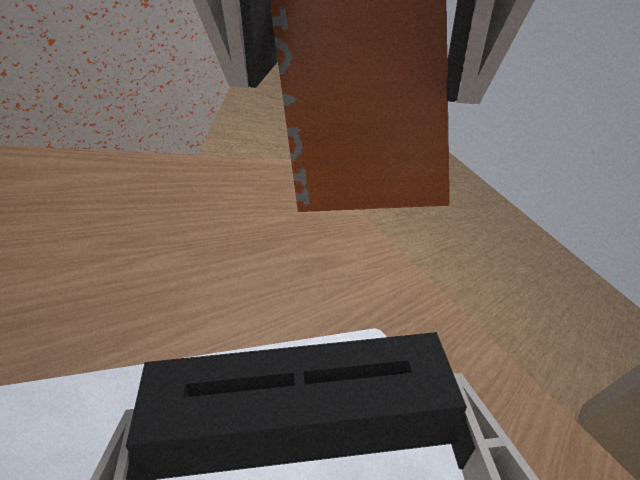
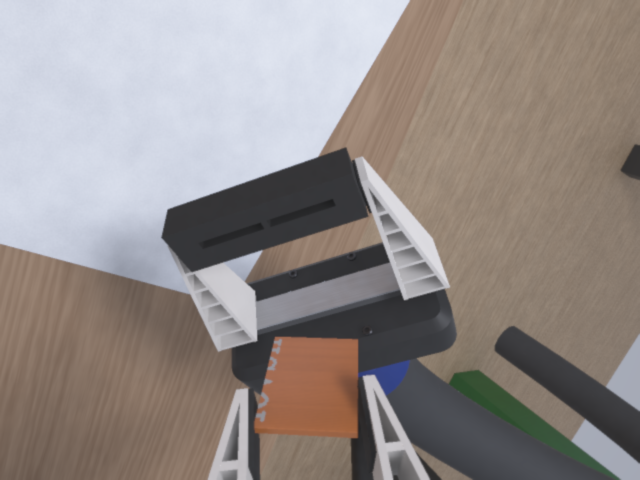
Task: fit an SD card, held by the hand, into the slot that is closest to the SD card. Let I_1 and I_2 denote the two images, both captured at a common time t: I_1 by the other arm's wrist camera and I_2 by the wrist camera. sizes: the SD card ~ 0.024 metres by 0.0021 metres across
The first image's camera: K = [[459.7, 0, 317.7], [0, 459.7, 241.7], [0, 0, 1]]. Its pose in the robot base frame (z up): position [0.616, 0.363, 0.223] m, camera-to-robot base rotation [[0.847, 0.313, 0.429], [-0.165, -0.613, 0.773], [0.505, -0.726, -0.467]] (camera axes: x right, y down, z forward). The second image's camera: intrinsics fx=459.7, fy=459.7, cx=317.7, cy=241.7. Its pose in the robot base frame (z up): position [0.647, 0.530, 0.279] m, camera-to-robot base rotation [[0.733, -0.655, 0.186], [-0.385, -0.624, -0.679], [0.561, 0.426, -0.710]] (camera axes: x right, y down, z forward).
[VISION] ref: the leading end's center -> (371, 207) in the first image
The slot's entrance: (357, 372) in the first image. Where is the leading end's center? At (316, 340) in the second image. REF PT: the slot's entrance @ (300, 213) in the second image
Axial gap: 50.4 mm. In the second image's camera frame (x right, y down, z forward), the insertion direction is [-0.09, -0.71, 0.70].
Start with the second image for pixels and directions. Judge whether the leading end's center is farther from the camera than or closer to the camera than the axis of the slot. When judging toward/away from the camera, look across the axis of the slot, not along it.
farther
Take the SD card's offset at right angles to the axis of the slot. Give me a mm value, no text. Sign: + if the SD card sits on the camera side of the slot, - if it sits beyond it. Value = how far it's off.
-4.8
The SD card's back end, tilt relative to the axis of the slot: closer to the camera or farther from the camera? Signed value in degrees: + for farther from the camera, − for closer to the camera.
-17
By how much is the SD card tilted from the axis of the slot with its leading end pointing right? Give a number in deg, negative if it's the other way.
8
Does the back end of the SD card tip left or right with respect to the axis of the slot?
left
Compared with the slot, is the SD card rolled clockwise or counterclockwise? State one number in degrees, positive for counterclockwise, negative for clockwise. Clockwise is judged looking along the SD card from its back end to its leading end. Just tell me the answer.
-18
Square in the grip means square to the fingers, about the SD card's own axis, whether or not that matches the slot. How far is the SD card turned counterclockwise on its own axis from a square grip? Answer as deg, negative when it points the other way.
-2
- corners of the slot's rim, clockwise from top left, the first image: (303, 371), (408, 360), (412, 372), (304, 384)
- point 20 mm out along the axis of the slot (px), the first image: (360, 314)
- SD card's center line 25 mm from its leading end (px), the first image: (358, 37)
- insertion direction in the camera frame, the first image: [0.02, 0.78, 0.62]
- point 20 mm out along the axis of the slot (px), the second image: (304, 253)
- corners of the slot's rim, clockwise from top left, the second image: (266, 220), (332, 198), (336, 205), (270, 227)
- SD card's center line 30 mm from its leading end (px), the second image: (305, 425)
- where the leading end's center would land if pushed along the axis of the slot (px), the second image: (305, 222)
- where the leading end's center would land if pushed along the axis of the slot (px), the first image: (360, 390)
